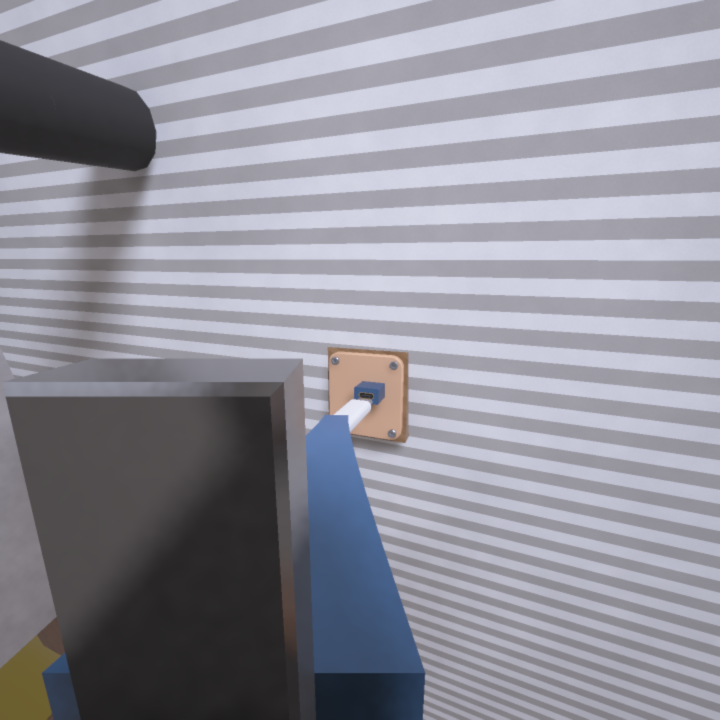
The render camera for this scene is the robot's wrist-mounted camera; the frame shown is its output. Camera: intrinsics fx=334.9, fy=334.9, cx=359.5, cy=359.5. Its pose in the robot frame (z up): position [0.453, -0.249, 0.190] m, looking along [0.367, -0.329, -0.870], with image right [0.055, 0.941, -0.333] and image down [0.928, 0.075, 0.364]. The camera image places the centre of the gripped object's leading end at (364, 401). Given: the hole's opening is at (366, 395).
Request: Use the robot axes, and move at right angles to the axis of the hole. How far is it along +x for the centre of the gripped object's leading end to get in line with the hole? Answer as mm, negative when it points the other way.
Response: +6.6
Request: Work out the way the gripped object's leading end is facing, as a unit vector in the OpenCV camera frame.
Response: [0.34, -0.20, 0.92]
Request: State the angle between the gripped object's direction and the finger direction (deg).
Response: 20°
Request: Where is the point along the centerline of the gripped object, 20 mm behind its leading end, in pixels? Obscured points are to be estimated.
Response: (350, 414)
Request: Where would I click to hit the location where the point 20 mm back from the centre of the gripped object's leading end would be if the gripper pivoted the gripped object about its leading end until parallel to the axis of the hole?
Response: (350, 414)
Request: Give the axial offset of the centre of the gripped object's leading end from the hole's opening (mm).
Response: 27.3 mm
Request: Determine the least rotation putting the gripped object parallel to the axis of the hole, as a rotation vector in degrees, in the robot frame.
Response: [0, 0, 0]
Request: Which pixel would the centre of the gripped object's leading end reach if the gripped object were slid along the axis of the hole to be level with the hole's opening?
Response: (380, 386)
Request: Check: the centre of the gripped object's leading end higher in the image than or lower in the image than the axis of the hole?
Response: higher
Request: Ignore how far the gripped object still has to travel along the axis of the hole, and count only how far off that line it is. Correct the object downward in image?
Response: Yes
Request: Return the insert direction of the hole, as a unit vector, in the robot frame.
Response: [0.17, 0.00, -0.98]
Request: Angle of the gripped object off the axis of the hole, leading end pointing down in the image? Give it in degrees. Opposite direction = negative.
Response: 0
